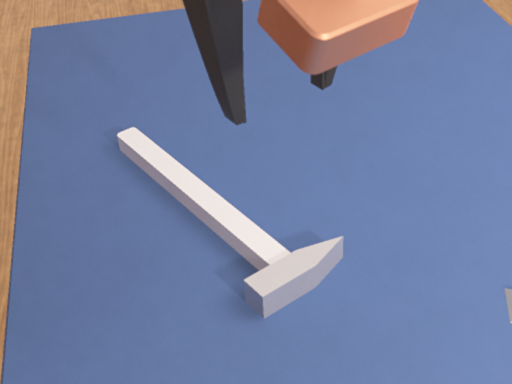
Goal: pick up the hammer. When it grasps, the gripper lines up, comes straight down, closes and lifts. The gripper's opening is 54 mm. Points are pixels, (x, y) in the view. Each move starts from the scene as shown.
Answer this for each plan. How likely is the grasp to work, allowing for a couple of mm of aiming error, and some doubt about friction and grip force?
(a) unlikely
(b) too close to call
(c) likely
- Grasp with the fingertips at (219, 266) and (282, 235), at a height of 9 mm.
c
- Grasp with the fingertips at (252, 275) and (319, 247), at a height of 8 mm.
c
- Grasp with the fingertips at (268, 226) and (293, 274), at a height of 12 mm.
a
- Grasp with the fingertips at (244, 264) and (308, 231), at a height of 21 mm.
a
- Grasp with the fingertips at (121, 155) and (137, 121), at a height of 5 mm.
a
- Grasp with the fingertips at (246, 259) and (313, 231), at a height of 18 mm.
a
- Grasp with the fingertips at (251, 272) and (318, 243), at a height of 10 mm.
c
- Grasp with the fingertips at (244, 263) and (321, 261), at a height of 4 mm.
a
